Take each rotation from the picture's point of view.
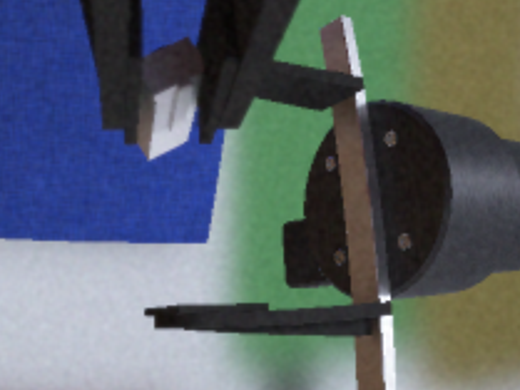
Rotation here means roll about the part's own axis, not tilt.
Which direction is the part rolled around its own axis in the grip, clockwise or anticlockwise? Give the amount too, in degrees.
29 deg anticlockwise
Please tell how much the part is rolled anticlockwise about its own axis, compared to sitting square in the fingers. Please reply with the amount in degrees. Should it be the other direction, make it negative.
29
